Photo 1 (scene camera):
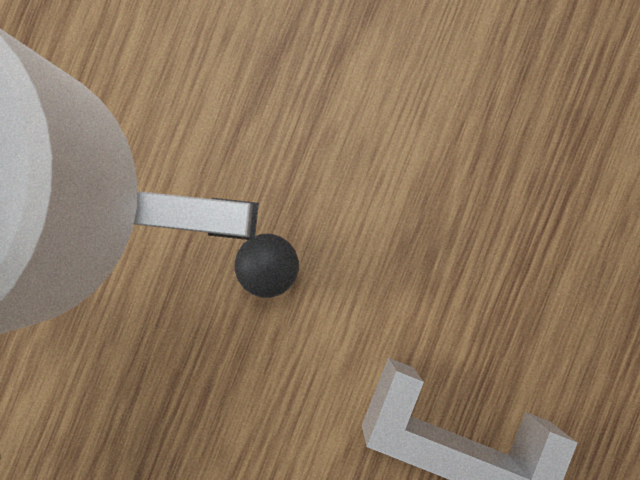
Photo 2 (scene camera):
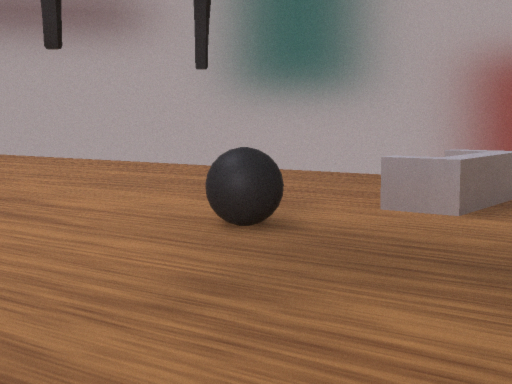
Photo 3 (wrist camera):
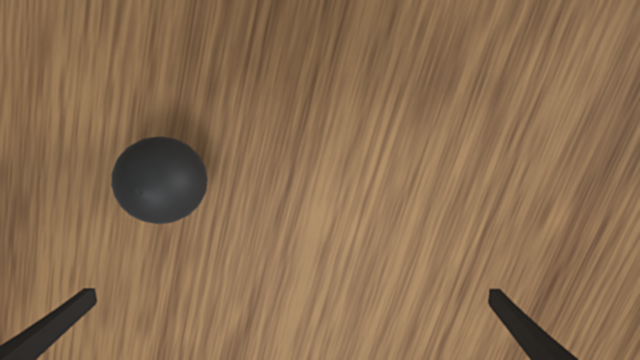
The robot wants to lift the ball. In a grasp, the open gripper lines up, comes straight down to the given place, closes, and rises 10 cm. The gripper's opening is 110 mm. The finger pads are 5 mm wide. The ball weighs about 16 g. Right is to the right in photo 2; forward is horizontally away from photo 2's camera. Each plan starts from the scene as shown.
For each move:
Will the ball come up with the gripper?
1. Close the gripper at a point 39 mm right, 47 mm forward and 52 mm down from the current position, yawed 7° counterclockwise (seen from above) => Yes.
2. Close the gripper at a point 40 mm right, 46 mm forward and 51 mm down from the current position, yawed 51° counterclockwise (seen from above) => Yes.
